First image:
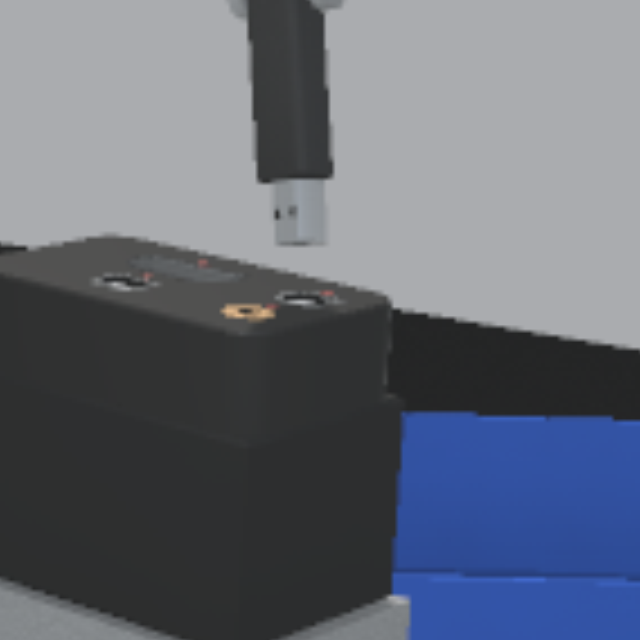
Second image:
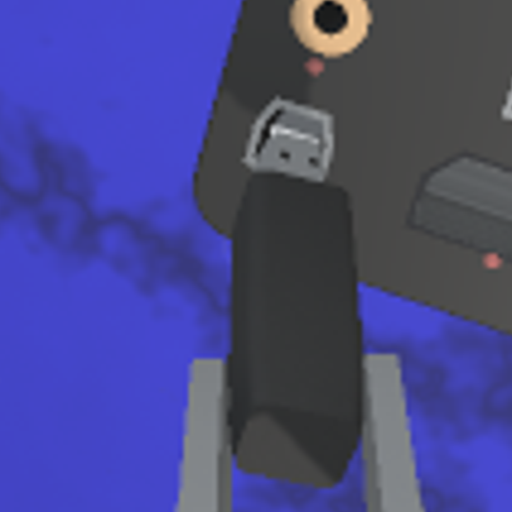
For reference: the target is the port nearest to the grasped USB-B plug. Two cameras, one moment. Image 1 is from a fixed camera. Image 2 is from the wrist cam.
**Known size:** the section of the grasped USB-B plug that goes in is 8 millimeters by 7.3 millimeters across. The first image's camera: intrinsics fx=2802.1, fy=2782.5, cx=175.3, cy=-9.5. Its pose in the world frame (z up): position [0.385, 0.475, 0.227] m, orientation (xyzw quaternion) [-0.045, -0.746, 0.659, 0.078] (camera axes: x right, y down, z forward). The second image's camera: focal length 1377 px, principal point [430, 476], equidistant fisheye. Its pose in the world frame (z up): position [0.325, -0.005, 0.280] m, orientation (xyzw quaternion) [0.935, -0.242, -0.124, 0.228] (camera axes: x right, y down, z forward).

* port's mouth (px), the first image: [306, 299]
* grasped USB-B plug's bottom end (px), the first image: [299, 244]
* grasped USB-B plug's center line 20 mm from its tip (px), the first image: [292, 138]
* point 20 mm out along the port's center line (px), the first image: [313, 194]
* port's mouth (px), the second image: [292, 141]
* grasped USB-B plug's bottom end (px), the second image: [290, 160]
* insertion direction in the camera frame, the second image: [0.12, -0.49, 0.87]
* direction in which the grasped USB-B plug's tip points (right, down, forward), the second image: [-0.09, -0.69, 0.72]
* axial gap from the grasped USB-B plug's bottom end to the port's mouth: 10.4 mm
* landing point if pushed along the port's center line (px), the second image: [307, 138]
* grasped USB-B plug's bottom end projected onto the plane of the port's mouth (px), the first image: [295, 298]
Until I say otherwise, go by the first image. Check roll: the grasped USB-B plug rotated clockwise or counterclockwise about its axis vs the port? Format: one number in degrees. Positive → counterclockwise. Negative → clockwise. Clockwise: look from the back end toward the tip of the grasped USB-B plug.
-2
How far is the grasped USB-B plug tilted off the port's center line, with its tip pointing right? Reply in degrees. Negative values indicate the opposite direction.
7
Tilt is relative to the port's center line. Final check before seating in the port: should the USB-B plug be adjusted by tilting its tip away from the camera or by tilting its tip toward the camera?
It should be adjusted by tilting its tip 17° away from the camera.
